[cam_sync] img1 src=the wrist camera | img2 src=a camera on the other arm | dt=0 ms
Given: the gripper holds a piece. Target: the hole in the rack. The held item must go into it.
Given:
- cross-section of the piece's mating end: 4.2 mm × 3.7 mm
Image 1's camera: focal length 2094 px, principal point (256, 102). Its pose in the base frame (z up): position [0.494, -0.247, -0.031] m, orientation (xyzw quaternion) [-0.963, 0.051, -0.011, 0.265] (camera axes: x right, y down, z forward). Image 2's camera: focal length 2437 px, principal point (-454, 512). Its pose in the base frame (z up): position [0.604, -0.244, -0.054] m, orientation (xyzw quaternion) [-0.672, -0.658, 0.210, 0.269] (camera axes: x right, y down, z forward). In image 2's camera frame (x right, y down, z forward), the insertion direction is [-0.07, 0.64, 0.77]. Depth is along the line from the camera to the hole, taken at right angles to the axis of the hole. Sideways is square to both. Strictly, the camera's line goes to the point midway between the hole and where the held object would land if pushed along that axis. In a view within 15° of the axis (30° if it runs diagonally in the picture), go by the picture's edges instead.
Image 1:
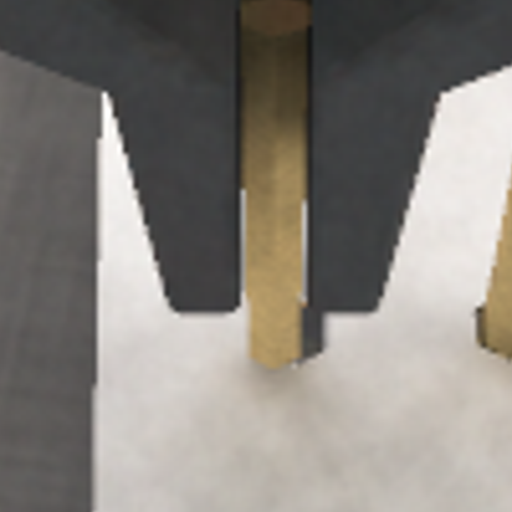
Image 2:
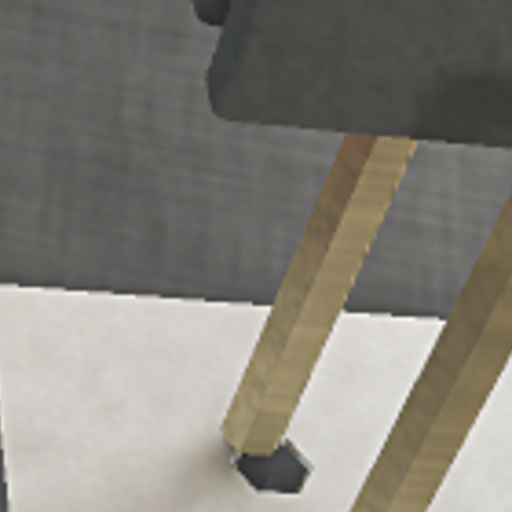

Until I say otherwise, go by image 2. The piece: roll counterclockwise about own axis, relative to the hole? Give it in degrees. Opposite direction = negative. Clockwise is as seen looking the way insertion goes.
-2
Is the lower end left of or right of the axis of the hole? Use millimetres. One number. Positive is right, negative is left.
-2.0
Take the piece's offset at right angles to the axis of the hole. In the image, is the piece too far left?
Yes
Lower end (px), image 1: (273, 344)
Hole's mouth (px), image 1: (296, 330)
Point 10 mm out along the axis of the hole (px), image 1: (297, 270)
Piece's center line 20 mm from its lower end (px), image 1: (274, 217)
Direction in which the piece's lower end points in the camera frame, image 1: [0.01, 0.51, 0.86]
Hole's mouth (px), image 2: (271, 464)
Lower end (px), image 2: (250, 435)
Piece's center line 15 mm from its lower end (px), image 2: (322, 272)
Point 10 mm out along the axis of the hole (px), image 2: (319, 359)
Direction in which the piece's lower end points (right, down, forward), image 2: [-0.07, 0.64, 0.77]
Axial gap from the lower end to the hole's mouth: 0.7 mm
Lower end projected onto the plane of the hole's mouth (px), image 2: (247, 443)
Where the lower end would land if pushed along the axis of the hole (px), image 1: (273, 348)
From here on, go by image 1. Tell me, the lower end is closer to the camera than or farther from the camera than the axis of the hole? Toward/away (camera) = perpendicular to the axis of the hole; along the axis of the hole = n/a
Closer
